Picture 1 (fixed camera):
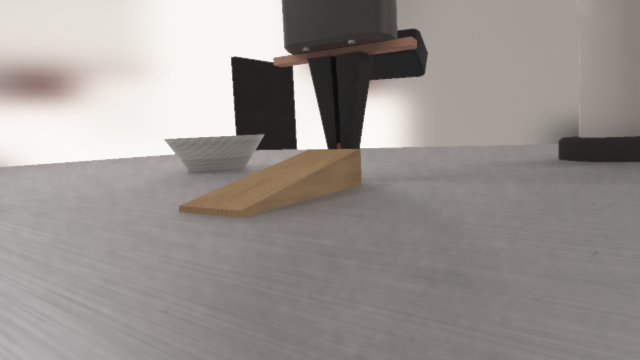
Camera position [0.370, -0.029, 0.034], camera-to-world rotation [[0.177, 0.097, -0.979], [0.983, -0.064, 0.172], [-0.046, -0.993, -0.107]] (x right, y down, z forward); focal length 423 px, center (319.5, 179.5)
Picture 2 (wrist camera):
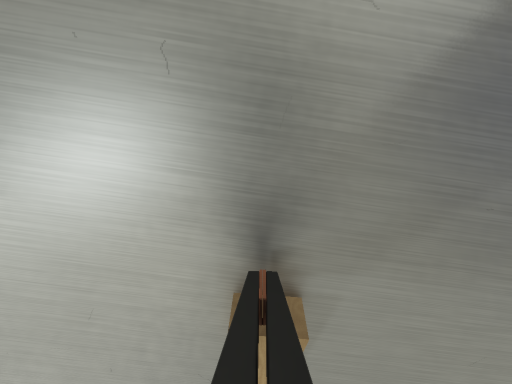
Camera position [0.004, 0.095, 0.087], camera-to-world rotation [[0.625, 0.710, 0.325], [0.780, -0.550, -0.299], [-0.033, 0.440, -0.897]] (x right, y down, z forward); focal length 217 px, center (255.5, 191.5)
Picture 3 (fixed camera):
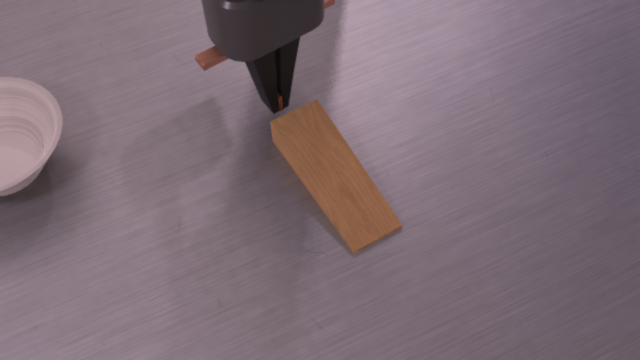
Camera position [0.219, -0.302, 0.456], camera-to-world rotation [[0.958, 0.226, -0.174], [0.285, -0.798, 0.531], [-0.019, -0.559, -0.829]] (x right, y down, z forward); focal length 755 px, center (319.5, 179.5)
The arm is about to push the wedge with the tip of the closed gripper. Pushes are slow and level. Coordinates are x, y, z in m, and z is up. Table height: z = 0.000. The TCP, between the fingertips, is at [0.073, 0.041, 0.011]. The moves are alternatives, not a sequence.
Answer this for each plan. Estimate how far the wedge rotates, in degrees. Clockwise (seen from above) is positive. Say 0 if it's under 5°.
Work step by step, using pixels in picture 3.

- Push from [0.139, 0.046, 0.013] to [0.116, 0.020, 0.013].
Center of mass: [324, 161]
Path: [360, 116] to [321, 135]
Looking along the push, its line passes 0.018 m right of the center of mass.
Pushing on the right turns it counterclockwise.
Answer: -15

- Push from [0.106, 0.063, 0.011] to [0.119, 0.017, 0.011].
Center of mass: [324, 161]
Path: [324, 91] to [324, 142]
The line of the push goes through the center of mass.
The fingertip meets that side 58° from head-on, so it slides along it, and the force ends up right of the center of mass.
That turns it counterclockwise.
Answer: -14
